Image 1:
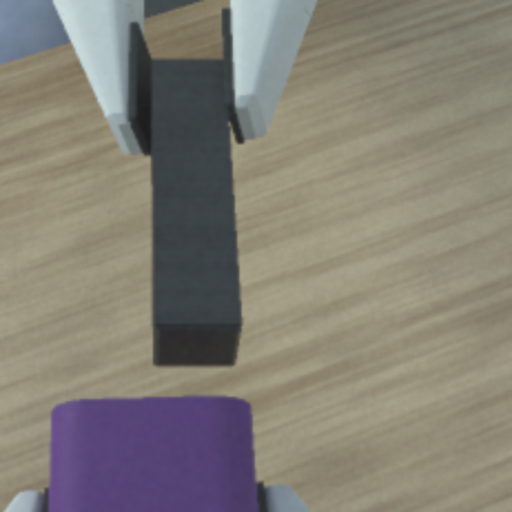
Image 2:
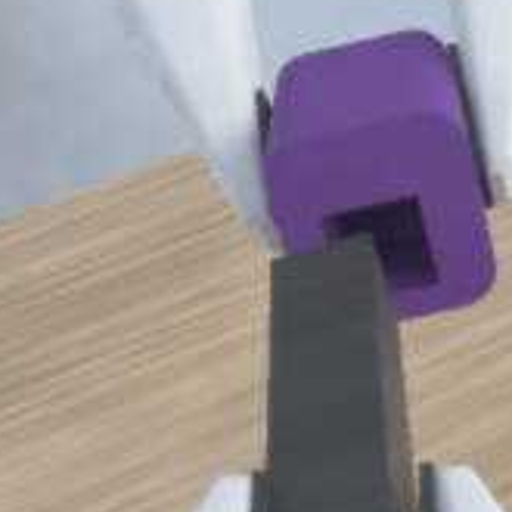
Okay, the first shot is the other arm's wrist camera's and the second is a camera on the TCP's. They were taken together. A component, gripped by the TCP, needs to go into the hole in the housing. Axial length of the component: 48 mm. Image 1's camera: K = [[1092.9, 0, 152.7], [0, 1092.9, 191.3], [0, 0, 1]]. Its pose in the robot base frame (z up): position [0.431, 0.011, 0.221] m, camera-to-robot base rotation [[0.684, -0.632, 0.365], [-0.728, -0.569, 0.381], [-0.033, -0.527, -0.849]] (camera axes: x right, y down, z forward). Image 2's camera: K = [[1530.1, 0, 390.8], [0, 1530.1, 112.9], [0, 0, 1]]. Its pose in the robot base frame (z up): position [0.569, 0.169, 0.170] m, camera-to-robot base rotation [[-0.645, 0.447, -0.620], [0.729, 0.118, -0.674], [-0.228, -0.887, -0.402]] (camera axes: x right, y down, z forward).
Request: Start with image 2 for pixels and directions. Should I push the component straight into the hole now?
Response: No. Swing the component's tail end 8° toward the camera, pivoting on its tip. Roll it 3° clockwise, as seen from its tail end. Move the component 5.3 mm right and 1.1 mm away from the camera. Then slide it straight in.

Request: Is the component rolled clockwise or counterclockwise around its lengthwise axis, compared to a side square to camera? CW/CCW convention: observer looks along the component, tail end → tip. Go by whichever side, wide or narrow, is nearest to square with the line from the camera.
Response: Counterclockwise

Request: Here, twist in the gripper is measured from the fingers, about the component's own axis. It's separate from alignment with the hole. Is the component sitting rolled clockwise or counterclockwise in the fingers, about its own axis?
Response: Counterclockwise
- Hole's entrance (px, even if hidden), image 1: (161, 434)
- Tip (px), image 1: (196, 349)
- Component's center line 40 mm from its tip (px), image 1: (188, 119)
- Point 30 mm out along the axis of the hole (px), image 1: (156, 227)
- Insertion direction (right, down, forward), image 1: [0.02, 0.88, -0.47]
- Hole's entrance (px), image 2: (380, 250)
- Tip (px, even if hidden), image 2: (334, 283)
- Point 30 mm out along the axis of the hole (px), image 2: (387, 377)
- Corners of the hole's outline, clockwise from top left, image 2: (318, 217), (417, 194), (440, 283), (343, 305)
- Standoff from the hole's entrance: 10.7 mm
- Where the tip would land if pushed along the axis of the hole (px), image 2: (335, 243)
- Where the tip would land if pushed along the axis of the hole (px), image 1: (199, 428)
